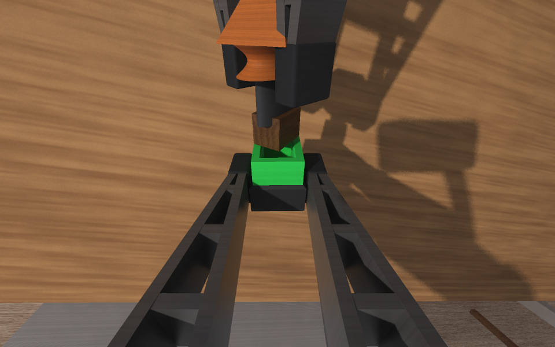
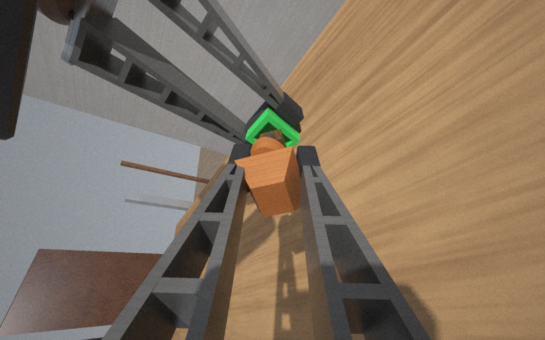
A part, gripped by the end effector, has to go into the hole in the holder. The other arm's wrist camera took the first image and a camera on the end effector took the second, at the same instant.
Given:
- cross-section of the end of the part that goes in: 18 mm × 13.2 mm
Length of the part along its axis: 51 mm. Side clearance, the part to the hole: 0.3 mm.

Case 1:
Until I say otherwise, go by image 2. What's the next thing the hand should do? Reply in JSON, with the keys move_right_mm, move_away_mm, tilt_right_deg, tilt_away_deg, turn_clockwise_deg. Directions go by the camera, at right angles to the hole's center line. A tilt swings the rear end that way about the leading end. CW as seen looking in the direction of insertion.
{"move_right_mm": -1.4, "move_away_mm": -1.0, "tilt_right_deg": 0, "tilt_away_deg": 0, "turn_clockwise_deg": -32}
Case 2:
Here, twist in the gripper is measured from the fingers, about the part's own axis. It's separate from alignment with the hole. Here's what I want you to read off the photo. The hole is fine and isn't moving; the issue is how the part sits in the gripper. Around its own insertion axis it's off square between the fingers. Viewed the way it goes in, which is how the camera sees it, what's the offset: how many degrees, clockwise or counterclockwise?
18 degrees counterclockwise
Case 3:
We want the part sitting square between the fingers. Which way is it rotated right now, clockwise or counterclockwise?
Right now it's rotated counterclockwise, by 18°.
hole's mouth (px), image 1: (277, 146)
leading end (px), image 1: (277, 140)
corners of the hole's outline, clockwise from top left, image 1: (263, 137), (291, 137), (294, 156), (261, 156)
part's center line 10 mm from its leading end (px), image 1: (277, 119)
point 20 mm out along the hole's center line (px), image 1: (277, 102)
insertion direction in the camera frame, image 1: [0.00, 0.82, 0.57]
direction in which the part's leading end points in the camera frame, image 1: [0.00, 0.82, 0.57]
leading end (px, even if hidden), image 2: (274, 143)
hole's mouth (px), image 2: (272, 140)
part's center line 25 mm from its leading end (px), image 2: (274, 166)
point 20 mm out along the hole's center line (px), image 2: (271, 157)
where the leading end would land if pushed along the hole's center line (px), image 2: (274, 141)
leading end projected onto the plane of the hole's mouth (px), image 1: (277, 144)
